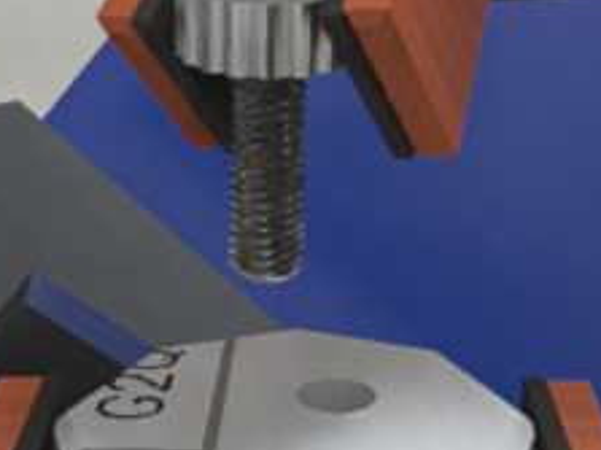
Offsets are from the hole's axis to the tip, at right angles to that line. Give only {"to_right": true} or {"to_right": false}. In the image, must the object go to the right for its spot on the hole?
{"to_right": true}

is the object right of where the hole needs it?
no

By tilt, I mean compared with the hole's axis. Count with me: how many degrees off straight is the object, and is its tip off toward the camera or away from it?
11 degrees, away from the camera.

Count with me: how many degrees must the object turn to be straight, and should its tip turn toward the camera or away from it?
11 degrees, toward the camera.

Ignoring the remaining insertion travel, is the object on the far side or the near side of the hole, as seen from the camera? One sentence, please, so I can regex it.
It is on the far side.

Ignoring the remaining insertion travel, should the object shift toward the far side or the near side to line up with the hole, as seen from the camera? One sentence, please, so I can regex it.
It should shift toward the near side.

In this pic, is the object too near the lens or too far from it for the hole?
Too far
